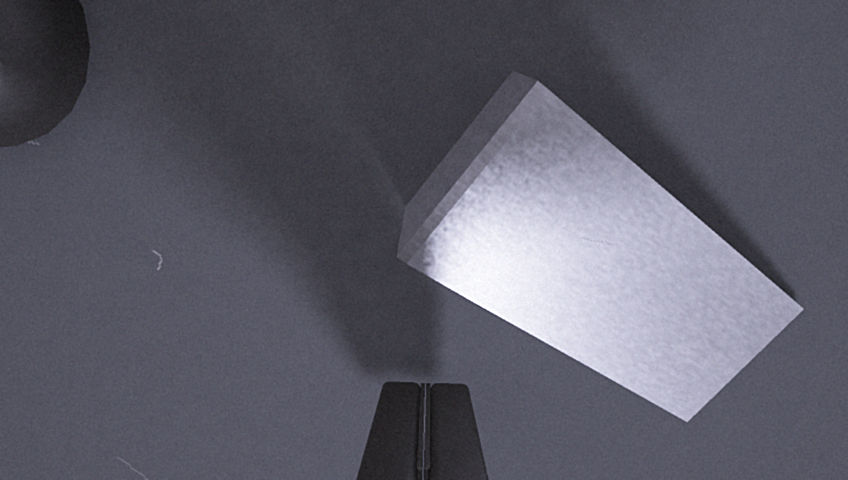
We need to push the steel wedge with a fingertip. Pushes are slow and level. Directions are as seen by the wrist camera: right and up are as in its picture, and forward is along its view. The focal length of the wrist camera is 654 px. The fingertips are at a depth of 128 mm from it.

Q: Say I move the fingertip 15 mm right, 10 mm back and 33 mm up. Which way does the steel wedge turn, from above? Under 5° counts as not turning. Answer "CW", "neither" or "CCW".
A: CW
